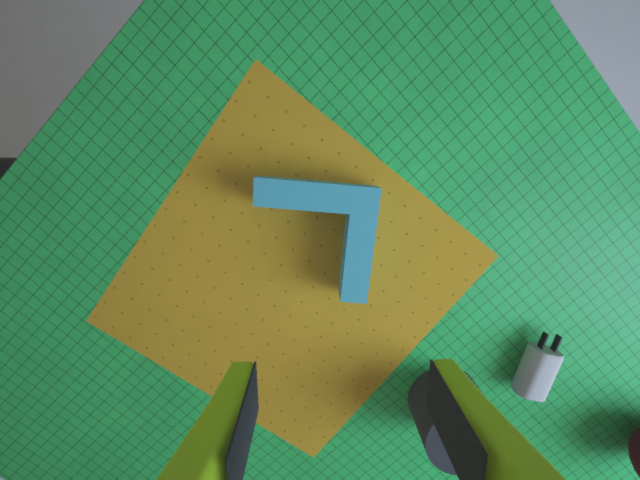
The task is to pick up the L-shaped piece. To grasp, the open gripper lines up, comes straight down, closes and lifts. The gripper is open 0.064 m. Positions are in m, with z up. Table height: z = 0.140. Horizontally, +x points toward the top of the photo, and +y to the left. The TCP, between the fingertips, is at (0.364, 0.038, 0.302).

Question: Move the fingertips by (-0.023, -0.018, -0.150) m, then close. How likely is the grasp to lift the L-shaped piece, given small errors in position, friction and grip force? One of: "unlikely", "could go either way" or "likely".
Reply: likely
